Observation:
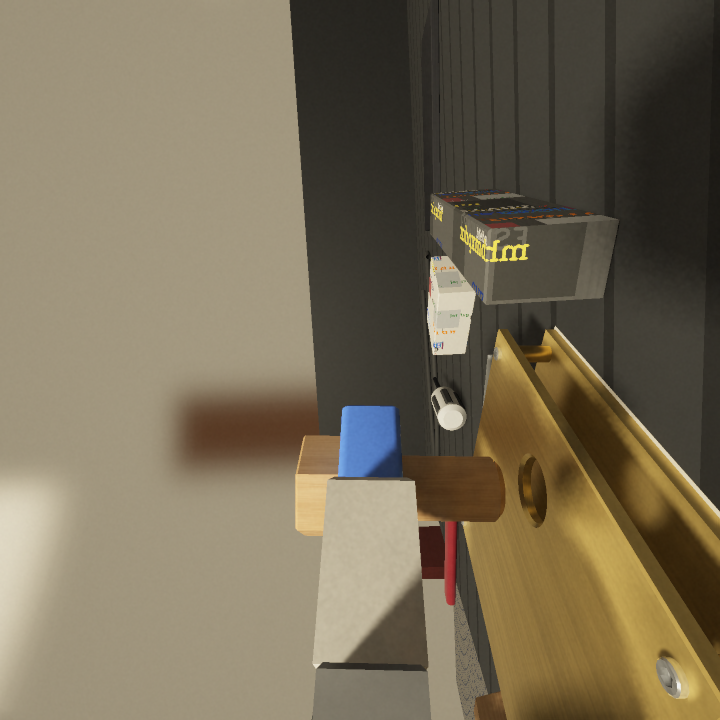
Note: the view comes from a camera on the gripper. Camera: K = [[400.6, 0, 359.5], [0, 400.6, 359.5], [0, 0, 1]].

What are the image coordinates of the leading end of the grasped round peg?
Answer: (497, 488)
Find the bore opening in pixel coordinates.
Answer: (531, 489)
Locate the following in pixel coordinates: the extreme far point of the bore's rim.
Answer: (519, 489)
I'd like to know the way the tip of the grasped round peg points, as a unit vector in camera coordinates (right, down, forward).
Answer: [1.00, 0.01, -0.02]
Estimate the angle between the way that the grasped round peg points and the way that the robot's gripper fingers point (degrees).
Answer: 90.0
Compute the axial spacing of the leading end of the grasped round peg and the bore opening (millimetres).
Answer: 8
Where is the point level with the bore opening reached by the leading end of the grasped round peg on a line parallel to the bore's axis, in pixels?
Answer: (531, 489)
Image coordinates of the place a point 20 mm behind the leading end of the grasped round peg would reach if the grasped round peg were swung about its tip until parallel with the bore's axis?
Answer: (414, 487)
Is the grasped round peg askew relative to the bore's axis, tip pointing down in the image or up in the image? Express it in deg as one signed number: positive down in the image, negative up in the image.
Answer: 0.1
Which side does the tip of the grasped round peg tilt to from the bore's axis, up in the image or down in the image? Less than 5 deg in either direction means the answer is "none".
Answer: none
